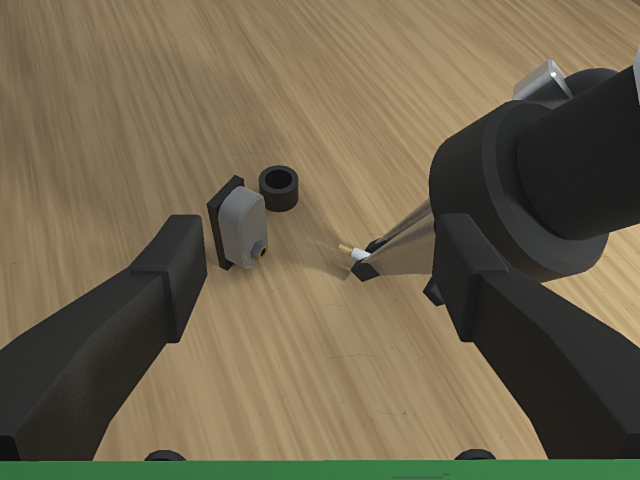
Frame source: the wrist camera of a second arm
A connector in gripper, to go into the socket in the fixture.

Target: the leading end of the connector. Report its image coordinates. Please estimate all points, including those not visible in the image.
(338, 247)
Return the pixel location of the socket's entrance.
(263, 252)
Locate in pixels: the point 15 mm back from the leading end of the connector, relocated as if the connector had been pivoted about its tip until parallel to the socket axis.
(357, 256)
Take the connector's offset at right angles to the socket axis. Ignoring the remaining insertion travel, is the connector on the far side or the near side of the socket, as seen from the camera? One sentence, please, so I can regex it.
It is on the far side.
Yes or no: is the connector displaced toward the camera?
No
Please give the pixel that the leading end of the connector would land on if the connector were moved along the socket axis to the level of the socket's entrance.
(290, 225)
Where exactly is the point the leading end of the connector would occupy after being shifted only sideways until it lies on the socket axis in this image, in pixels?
(312, 277)
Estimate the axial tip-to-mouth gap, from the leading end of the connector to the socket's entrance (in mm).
38 mm
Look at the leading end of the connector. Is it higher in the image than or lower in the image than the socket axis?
Higher
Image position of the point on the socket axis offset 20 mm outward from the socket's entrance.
(289, 265)
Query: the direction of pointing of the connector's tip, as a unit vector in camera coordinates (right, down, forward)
[-0.89, -0.37, 0.25]
